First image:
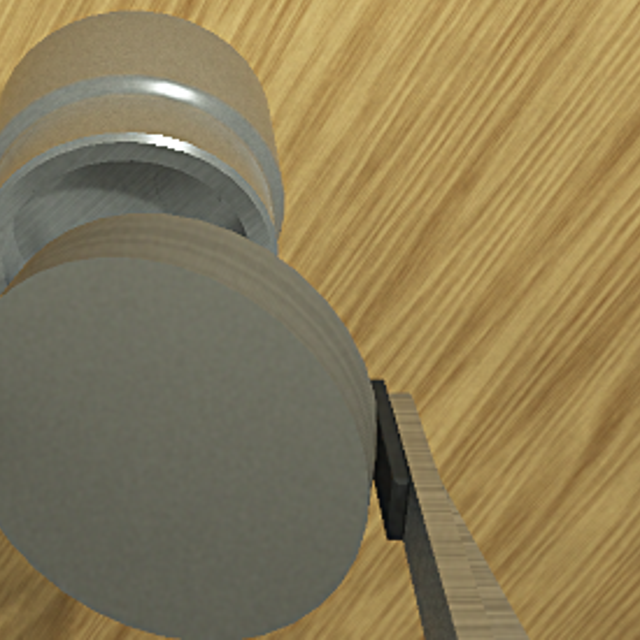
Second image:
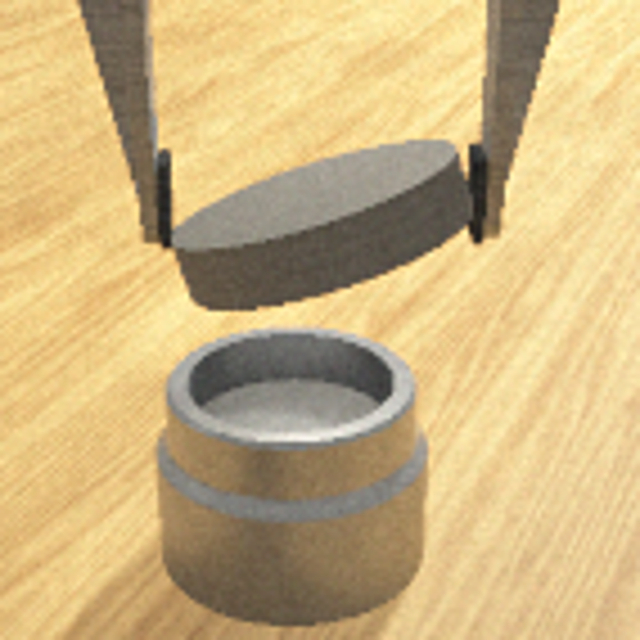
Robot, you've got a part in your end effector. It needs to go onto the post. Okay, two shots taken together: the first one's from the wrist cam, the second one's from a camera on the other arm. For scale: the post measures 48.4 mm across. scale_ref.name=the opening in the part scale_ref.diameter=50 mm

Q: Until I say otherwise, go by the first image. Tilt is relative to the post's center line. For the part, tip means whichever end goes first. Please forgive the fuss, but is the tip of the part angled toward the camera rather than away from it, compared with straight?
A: No
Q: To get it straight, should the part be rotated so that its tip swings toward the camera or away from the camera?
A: Toward the camera
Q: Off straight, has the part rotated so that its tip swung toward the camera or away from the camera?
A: Away from the camera
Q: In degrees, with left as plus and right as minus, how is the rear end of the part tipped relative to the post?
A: +17°
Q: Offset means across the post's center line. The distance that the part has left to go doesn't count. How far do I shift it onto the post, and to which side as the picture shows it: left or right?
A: 7 mm to the left
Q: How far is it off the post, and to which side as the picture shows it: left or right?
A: 7 mm to the right
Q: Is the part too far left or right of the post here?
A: right
